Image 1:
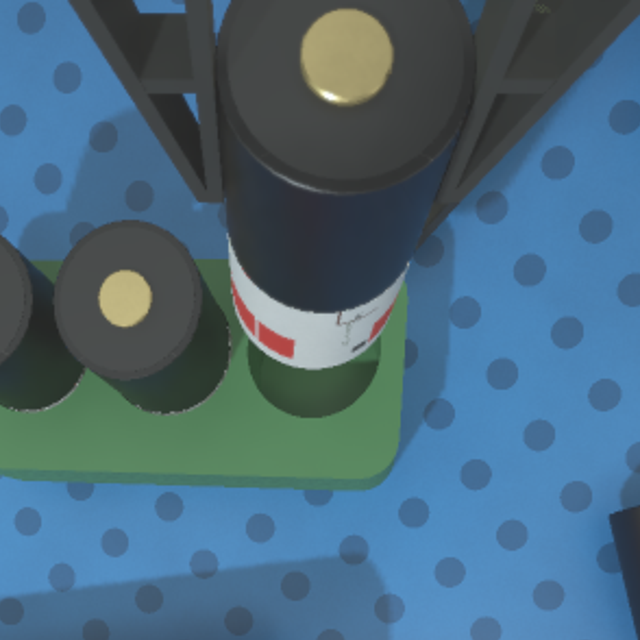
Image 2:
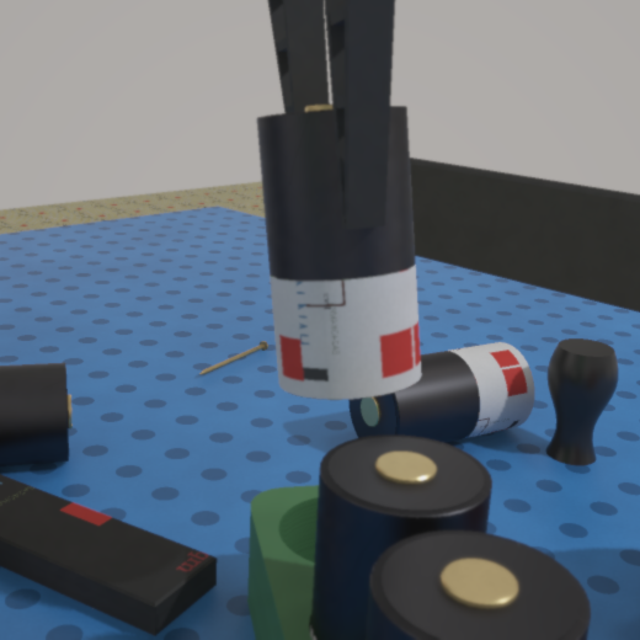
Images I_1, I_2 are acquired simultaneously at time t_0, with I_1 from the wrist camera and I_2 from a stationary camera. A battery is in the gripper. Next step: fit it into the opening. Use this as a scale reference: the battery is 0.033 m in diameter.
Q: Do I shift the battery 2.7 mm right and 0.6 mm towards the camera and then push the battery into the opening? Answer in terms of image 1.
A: No. That move goes the wrong way. Swing the battery's upper end 8° left and 4° towards the camera, pivoting on its bottom. Move the battery 2.7 mm left and 0.6 mm towards the camera. Then push it straight in.
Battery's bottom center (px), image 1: [313, 288]
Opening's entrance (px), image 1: [313, 349]
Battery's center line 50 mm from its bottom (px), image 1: [337, 121]
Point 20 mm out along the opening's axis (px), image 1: [307, 324]
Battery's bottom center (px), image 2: [350, 379]
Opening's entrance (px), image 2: [348, 529]
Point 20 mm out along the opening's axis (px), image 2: [353, 454]
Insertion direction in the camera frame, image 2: [-0.05, 0.95, 0.29]
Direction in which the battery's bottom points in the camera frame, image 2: [0.07, 0.98, 0.19]
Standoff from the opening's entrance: 38.2 mm
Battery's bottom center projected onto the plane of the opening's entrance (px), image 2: [340, 524]
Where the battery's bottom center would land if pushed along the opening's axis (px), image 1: [323, 344]
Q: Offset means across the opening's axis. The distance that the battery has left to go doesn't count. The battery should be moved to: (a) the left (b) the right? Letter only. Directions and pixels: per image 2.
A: b
